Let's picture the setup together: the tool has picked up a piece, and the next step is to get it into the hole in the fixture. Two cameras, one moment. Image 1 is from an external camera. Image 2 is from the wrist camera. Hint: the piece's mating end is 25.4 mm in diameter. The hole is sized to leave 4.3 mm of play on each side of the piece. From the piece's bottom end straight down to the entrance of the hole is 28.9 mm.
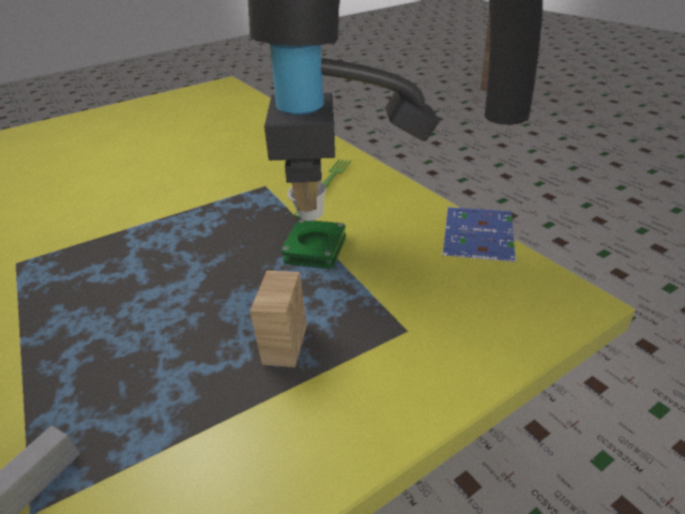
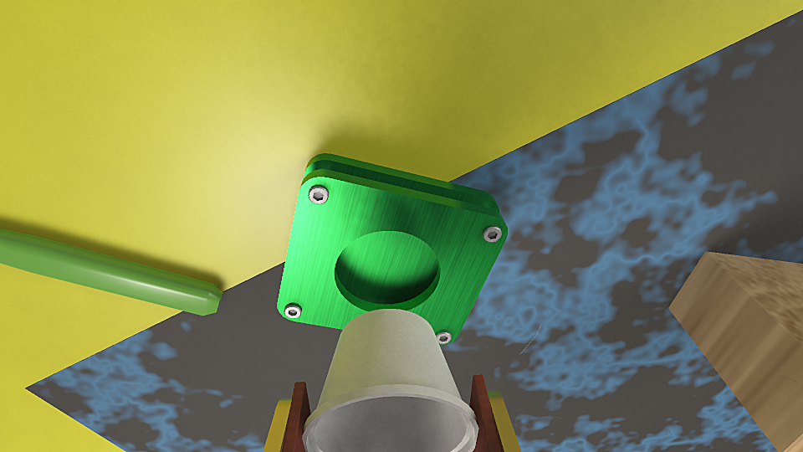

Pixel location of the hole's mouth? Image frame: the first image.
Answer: (313, 236)
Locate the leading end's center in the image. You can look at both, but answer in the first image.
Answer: (311, 213)
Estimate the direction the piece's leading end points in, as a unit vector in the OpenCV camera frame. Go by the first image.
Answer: [0.14, 0.78, 0.61]
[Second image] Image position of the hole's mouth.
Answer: (387, 275)
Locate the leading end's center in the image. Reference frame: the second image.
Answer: (387, 340)
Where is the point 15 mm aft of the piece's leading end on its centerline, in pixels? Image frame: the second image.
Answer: (389, 391)
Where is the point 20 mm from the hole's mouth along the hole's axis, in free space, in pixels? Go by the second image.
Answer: (389, 319)
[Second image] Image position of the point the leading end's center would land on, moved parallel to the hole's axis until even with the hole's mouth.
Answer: (385, 272)
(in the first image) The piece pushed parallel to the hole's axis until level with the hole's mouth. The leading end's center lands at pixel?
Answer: (314, 236)
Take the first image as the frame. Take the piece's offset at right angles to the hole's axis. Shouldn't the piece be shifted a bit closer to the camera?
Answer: Yes
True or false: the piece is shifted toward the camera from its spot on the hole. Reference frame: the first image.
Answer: False
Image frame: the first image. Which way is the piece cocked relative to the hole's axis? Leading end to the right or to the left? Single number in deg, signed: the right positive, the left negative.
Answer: 5
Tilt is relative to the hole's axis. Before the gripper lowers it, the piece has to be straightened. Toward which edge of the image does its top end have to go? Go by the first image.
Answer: Right
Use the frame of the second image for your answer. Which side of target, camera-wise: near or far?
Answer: Near.
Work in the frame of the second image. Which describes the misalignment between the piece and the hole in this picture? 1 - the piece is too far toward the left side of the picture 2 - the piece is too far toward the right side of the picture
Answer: 1
